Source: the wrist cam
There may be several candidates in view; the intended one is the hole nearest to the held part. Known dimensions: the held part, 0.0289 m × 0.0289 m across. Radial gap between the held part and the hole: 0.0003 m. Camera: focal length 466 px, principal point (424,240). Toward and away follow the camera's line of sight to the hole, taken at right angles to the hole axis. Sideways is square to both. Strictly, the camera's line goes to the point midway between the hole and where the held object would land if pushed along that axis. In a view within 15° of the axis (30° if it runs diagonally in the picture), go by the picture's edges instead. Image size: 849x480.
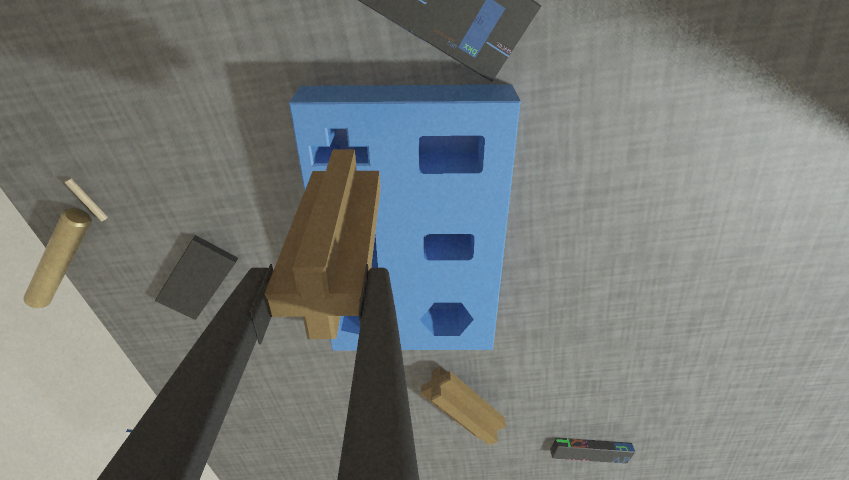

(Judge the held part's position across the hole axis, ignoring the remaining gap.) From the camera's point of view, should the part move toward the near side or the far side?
Toward the far side.
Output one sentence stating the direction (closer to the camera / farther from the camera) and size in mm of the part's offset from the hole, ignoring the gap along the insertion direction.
The part is 12.5 mm closer to the camera.
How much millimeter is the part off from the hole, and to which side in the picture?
6.7 mm to the right
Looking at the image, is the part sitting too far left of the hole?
No
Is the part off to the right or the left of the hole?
It's off to the right.
